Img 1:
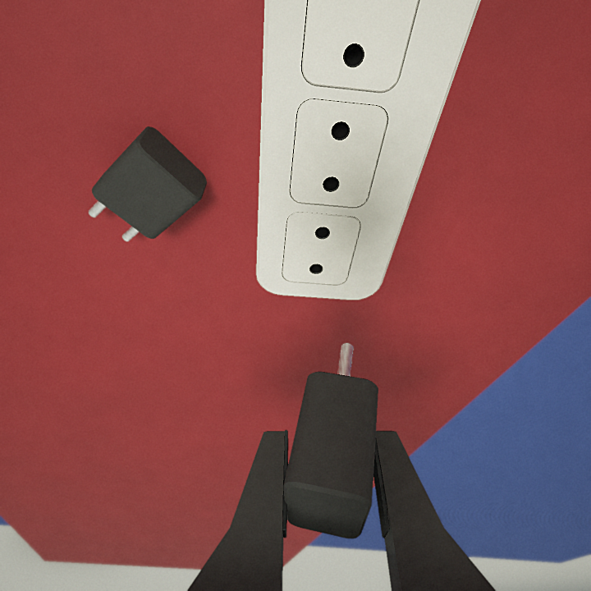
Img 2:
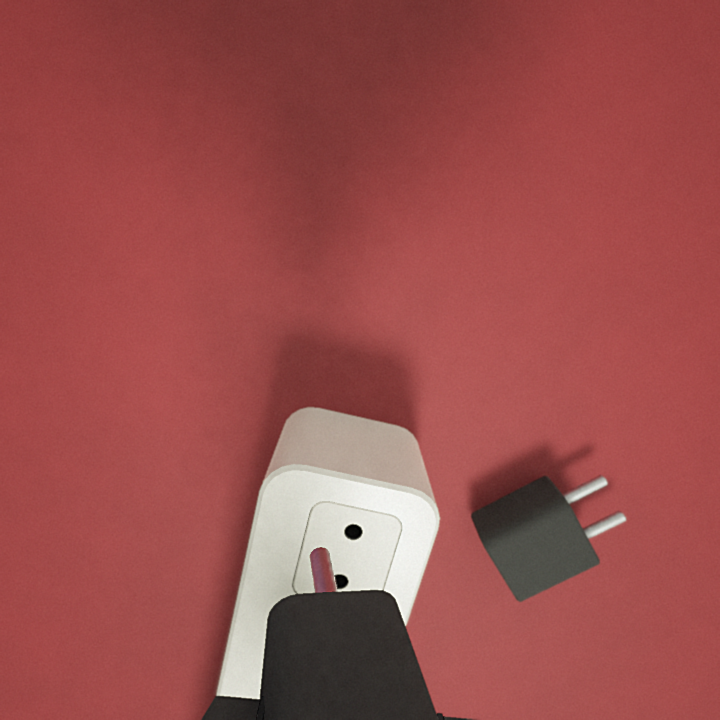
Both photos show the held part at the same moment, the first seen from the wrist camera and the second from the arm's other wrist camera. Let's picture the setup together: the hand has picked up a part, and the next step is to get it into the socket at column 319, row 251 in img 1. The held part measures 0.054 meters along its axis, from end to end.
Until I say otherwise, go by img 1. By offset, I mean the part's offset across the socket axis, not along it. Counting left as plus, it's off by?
-6 mm
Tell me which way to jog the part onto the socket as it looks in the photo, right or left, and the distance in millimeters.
Left, 6 millimeters
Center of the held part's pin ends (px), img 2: (314, 589)
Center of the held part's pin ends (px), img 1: (345, 361)
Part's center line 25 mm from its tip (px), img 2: (331, 702)
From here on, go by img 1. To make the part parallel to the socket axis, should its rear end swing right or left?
Right
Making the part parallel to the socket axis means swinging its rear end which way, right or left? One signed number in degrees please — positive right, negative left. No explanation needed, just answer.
+11
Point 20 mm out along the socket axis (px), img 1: (321, 284)
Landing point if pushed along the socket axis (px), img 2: (325, 492)
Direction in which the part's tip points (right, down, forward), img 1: [0.20, -0.67, 0.71]
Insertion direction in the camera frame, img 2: [-0.01, -0.26, 0.97]
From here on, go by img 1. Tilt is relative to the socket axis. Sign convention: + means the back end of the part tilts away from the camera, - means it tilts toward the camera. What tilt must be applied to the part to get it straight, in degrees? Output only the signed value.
+3
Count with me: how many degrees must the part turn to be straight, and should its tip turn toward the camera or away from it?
3 degrees, toward the camera.
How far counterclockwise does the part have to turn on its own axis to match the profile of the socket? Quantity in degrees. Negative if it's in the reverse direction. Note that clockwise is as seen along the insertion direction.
-6
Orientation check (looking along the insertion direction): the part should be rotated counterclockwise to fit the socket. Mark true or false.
False
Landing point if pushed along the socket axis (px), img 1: (337, 290)
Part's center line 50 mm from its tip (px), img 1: (326, 499)
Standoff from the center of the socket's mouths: 40 mm
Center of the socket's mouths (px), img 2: (346, 557)
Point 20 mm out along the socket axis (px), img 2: (345, 606)
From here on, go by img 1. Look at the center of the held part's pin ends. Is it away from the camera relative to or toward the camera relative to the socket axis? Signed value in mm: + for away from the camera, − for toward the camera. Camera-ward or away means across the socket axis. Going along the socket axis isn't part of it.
+23
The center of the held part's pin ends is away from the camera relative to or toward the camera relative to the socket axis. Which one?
Away
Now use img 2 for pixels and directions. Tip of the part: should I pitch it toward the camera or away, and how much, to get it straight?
Away, 2°
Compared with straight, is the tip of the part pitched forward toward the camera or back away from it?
The tip is pitched forward toward the camera.
